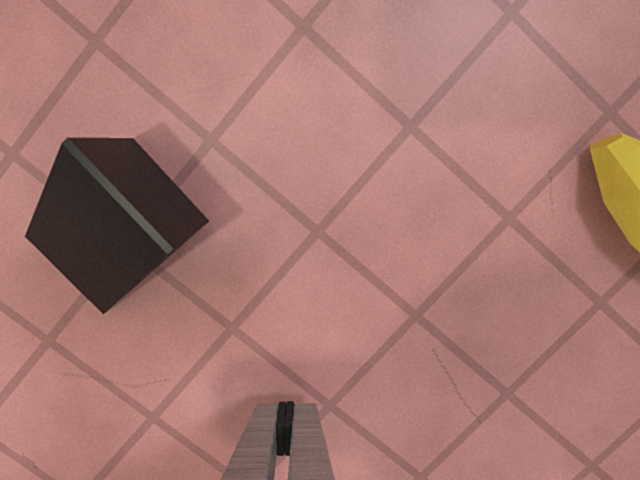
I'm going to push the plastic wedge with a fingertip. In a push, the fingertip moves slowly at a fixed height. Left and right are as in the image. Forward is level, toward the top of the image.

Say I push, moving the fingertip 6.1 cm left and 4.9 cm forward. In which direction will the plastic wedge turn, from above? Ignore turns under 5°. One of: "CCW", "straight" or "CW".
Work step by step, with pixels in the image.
The push goes from (286, 415) to (84, 271).
In the image, it goes mostly left.
The center of mass is at (116, 221). Projected to the push's height, it's at (120, 220).
The push's line passes below the center of mass.
Pushing left, below the center of mass, turns it clockwise.
Answer: CW

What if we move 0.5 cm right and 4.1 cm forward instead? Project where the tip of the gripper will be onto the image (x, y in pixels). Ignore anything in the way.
(300, 294)
